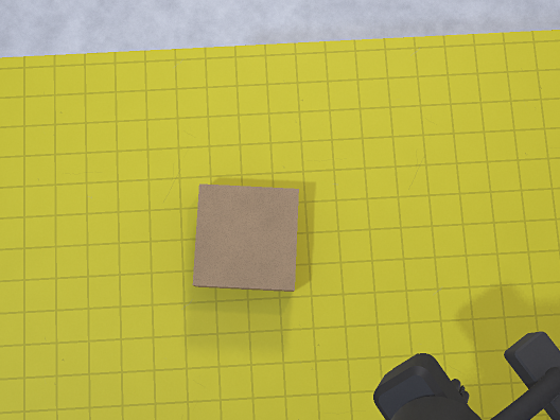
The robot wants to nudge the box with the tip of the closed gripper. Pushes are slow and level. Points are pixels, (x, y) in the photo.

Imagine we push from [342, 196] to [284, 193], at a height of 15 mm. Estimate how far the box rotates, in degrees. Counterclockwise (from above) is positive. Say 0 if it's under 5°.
18
